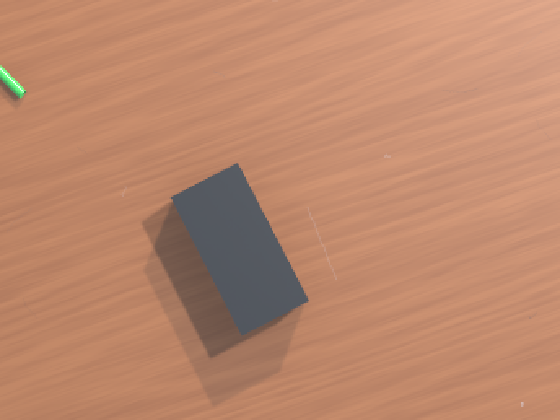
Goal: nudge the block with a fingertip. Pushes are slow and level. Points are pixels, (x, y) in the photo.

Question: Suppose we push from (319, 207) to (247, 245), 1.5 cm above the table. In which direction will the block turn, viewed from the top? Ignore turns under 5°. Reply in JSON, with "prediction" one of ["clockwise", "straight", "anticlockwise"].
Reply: {"prediction": "straight"}
